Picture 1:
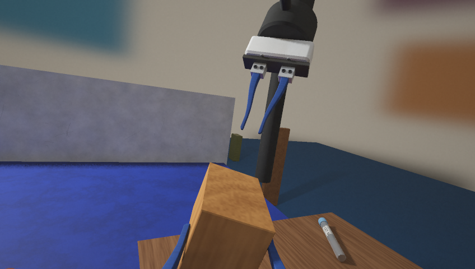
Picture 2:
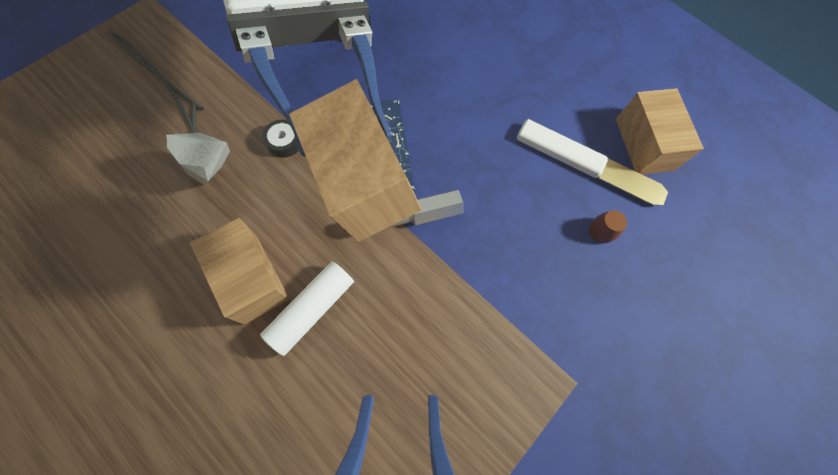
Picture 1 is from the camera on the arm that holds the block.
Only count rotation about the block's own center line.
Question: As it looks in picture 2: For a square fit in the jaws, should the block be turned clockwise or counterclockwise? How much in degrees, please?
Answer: clockwise, 21.0°
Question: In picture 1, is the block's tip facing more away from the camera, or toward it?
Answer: away
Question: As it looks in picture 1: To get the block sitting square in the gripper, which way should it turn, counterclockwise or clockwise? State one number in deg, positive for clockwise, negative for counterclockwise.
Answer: -21.0
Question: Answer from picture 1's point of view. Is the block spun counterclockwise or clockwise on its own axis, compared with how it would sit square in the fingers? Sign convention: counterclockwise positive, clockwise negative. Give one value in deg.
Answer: -21.0
